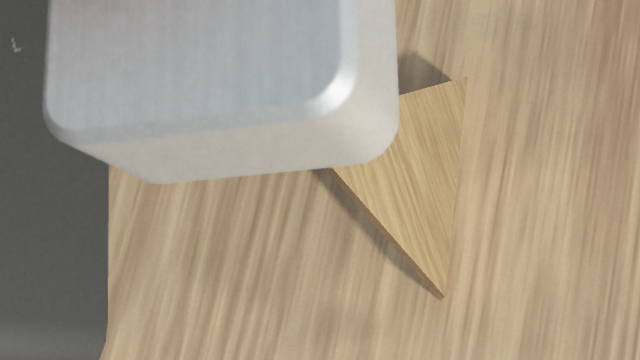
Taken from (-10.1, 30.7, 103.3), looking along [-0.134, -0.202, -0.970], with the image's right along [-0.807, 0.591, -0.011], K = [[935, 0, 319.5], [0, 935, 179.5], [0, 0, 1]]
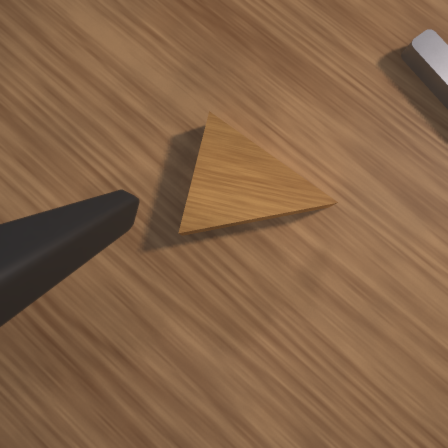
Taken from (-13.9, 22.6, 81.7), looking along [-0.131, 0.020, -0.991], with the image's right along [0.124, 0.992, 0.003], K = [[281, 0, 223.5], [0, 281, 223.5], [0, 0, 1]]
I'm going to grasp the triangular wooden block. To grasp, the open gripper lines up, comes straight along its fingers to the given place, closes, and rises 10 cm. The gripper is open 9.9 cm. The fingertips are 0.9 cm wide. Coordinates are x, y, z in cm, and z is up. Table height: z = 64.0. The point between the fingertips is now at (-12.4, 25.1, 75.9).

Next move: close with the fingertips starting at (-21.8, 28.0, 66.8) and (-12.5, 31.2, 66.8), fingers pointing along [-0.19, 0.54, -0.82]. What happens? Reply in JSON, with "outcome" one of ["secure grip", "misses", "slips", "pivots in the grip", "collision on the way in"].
{"outcome": "misses"}
